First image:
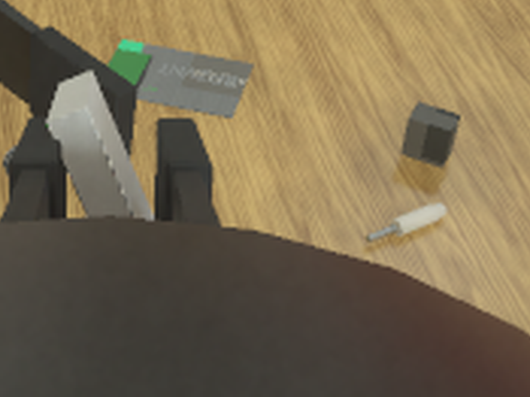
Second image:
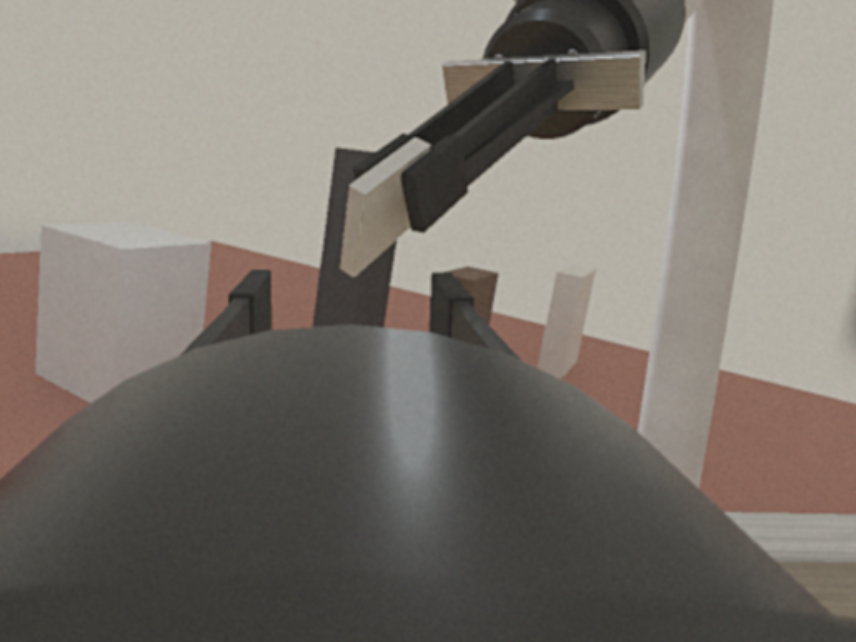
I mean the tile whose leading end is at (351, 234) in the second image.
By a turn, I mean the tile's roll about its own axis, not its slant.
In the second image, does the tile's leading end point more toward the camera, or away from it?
toward
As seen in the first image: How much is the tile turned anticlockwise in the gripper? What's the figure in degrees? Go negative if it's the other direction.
23
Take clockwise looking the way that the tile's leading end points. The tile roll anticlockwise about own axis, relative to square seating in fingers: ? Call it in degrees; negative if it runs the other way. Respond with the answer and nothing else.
23
